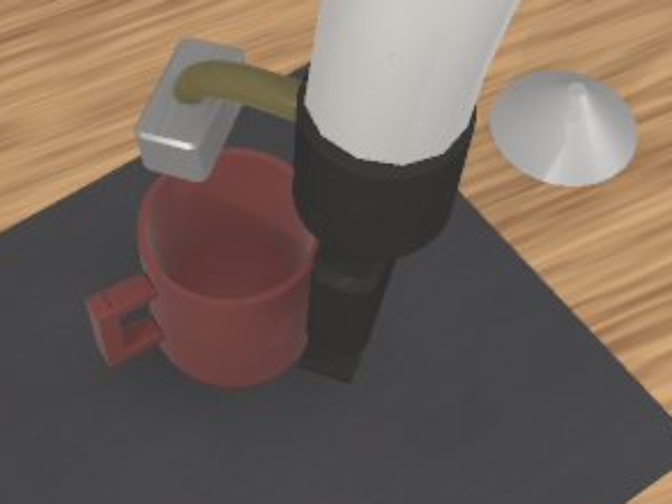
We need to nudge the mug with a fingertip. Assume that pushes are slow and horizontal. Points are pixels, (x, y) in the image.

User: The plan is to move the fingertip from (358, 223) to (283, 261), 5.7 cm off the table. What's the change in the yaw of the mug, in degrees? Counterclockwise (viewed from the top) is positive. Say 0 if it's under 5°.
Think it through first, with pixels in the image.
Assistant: In the image, it goes mostly left.
The center of mass is at (220, 283). Projected to the push's height, it's at (219, 257).
The push's line passes below the center of mass.
Pushing left, below the center of mass, turns it clockwise.
Answer: -19
